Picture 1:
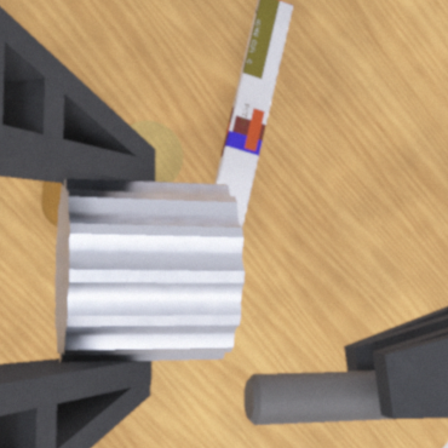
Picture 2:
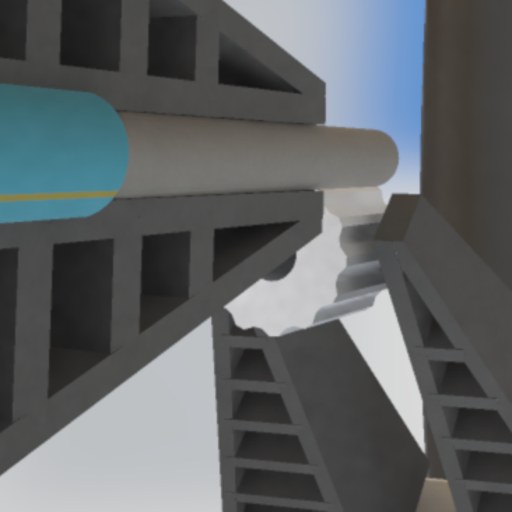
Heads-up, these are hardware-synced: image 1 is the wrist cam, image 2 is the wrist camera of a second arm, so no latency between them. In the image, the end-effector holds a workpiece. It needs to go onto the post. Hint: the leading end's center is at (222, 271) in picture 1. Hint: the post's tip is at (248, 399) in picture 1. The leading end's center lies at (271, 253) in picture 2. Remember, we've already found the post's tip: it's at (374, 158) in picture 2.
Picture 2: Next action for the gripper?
Move the workpiece 11.9 mm up in the image and 20.4 mm closer to the camera. Then push it straight on.
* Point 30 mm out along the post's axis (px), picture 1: (40, 406)
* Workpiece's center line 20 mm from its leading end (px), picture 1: (68, 269)
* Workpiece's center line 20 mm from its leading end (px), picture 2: (333, 244)
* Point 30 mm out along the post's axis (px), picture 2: (452, 159)
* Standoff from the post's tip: 7.7 mm
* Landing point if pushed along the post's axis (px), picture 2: (243, 258)
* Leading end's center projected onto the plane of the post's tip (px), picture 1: (277, 271)
